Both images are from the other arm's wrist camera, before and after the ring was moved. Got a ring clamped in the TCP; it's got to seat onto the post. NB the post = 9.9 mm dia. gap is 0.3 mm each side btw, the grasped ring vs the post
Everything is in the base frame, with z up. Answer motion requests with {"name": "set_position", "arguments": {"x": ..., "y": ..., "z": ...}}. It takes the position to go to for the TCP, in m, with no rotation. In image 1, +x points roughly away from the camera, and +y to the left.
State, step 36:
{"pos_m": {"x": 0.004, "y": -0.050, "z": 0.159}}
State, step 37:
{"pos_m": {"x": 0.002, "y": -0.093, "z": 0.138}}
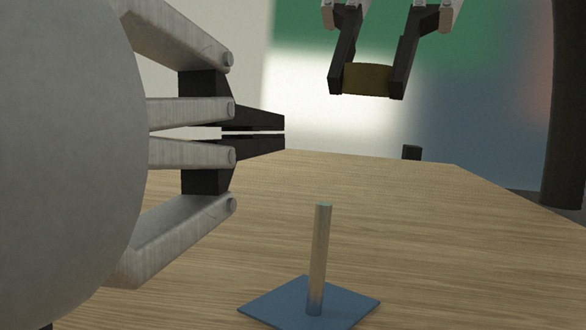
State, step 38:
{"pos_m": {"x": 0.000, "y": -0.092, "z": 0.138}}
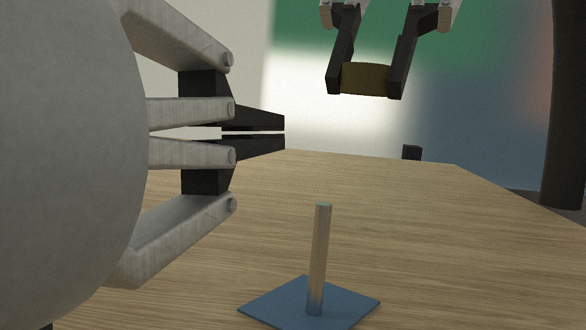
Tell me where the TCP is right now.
{"x": 0.000, "y": -0.092, "z": 0.138}
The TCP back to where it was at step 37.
{"name": "set_position", "arguments": {"x": 0.002, "y": -0.093, "z": 0.138}}
